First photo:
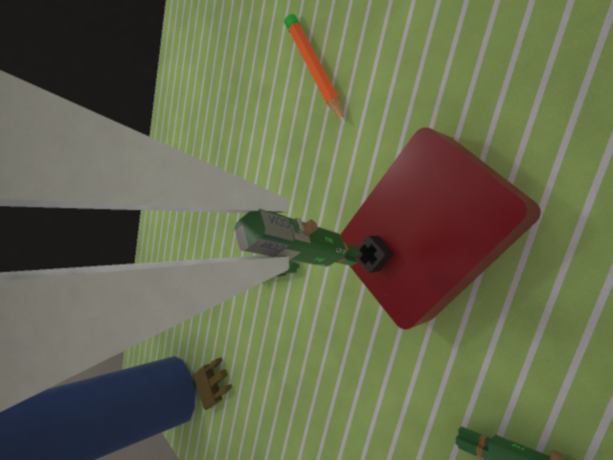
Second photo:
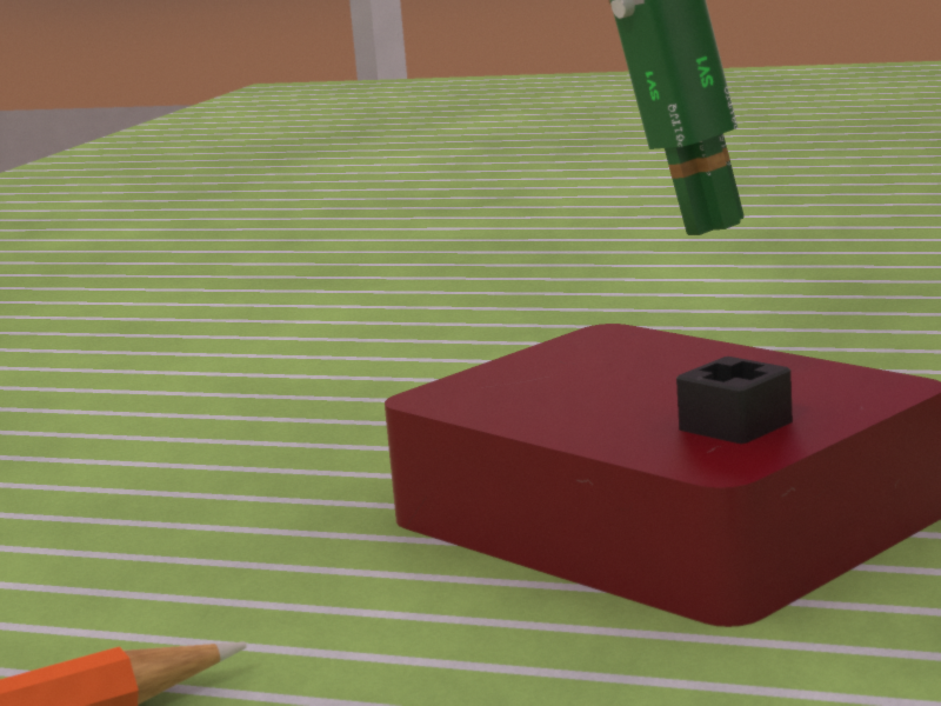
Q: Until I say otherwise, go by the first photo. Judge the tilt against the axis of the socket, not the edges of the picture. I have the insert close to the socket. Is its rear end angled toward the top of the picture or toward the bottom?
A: Top
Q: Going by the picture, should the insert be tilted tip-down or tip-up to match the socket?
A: tip-up
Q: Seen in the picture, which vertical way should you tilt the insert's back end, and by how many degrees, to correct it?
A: Down, 11°
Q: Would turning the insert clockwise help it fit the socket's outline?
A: No.
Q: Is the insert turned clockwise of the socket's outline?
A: Yes.
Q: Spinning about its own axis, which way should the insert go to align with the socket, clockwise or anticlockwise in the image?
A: It should go anticlockwise.
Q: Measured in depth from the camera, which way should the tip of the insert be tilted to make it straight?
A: Toward the camera
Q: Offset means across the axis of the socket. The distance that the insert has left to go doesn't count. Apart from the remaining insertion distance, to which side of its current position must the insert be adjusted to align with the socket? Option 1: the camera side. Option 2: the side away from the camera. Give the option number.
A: 2
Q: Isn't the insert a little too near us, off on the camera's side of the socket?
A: Yes
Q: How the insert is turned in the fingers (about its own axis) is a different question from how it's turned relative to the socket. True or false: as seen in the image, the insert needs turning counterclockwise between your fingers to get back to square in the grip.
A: False
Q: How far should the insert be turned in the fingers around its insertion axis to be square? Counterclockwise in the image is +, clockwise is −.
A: -31°
